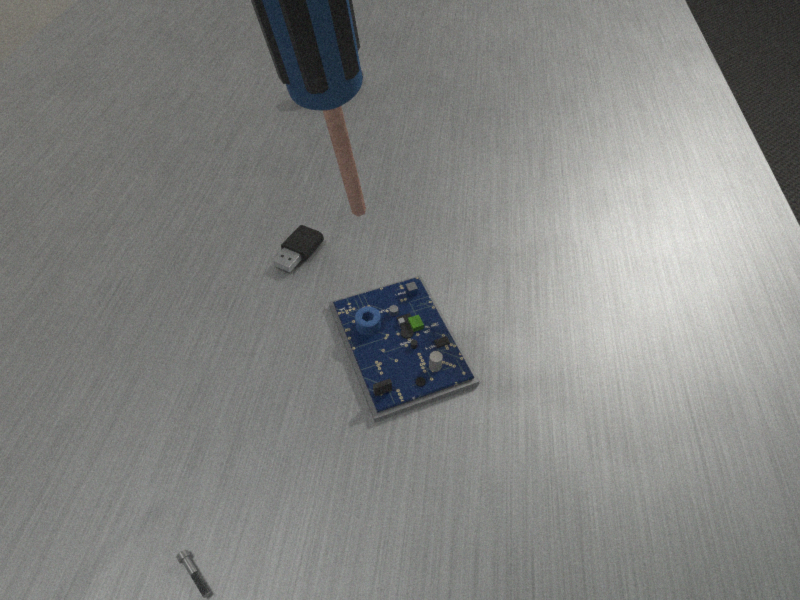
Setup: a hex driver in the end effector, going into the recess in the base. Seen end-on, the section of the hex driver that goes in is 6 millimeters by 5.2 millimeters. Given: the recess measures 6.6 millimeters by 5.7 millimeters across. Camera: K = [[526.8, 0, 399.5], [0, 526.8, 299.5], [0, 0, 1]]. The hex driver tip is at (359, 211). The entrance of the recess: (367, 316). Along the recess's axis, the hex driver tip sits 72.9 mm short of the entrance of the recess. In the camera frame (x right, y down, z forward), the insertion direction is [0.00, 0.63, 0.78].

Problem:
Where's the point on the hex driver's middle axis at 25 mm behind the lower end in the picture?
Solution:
(348, 170)

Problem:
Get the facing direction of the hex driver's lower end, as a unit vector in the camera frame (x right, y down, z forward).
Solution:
[0.09, 0.43, 0.90]

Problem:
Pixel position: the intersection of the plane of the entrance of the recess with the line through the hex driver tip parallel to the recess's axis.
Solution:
(367, 320)

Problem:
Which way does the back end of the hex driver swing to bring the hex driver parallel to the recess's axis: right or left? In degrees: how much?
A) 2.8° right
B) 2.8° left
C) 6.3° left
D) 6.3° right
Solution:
D

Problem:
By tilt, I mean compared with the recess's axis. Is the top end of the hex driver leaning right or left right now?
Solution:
Left

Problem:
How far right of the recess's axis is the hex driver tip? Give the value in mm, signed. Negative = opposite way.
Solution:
-0.2

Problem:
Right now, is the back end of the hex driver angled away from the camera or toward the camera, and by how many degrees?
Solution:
Toward the camera, 12.7 degrees

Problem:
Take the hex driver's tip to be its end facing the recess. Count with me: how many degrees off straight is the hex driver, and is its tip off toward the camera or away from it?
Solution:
12.7 degrees, away from the camera.

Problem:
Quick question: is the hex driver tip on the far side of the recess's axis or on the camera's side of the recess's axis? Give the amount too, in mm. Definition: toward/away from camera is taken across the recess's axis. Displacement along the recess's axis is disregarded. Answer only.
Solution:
2.8 mm to the camera's side

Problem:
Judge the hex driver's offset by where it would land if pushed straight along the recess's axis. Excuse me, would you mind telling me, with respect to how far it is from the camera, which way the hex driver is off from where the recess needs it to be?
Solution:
Too near the camera
